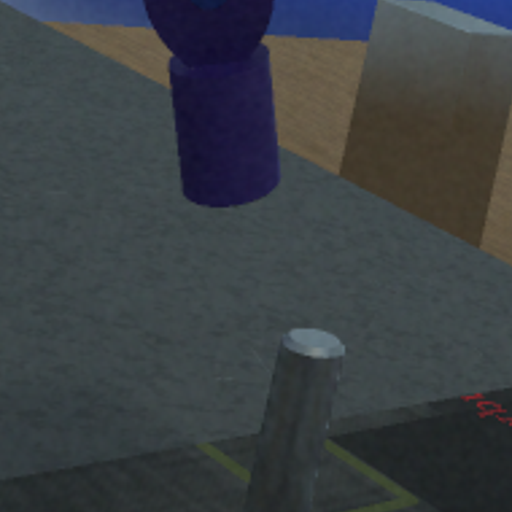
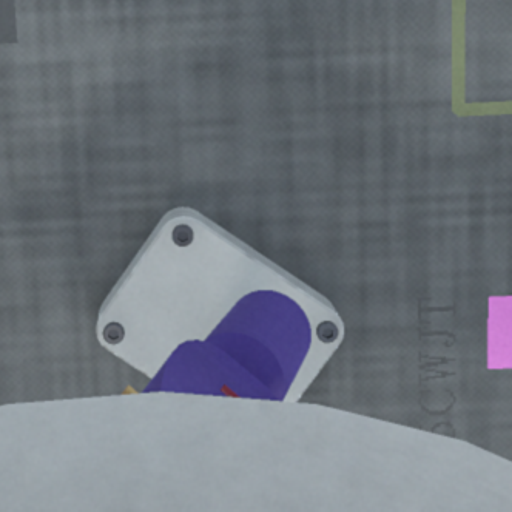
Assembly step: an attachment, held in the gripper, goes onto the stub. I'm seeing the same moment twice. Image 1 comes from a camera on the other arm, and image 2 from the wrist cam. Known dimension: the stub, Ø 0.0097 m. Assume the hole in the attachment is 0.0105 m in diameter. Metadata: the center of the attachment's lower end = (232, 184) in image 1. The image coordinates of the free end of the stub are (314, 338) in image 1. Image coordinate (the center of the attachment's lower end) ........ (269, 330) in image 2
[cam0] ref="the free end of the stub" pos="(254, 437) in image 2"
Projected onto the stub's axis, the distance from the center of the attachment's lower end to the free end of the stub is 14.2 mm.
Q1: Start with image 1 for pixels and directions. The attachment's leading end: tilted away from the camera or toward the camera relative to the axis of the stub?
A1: away
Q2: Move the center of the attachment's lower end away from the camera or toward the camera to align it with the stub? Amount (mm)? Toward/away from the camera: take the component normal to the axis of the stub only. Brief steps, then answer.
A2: Image 1: leading end at (232, 184), stub at (314, 338)
Image 2: leading end at (269, 330), stub at (254, 437)
Let g be the gap along the axis, d the offset away from image 1's camera, and s the offset to the right in image 1
s ≈ -17.4 mm
In image 1 it looks 20.6 mm out along the axis: 0.94 g + 0.33 d + 0.01 s = 20.6
In image 2 it looks 6.9 mm across the axis (right is positive): 0.79 d + 0.62 s = 6.9
Solving: g = 14.2 mm, d = 22.4 mm
Final answer: toward, 22.4 mm
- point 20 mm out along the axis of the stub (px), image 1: (343, 206)
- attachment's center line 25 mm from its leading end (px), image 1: (217, 40)
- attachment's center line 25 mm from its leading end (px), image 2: (231, 387)
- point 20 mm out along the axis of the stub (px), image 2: (267, 493)
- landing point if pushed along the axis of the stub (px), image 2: (260, 303)
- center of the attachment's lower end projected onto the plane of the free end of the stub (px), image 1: (212, 270)
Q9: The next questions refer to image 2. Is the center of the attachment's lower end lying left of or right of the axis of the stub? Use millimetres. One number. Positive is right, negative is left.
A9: +8.3
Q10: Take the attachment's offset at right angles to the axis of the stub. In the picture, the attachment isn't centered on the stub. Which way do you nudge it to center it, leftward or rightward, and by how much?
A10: Leftward, 8.3 mm
